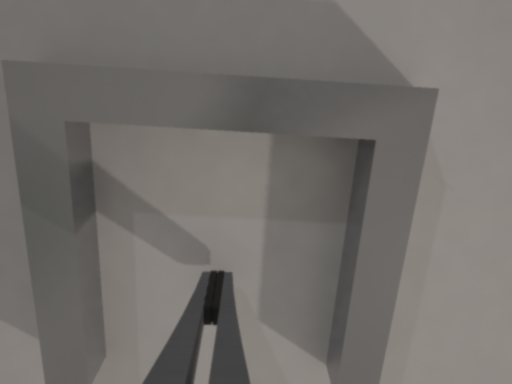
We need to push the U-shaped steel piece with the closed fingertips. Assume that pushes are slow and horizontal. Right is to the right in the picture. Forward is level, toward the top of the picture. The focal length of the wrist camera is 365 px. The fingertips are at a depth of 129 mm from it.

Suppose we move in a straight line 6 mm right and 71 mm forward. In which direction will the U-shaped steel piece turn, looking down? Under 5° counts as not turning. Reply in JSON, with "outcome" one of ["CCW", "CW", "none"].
{"outcome": "none"}

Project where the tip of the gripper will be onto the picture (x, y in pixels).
[229, 66]

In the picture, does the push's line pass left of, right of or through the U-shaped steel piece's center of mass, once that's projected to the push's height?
Through it
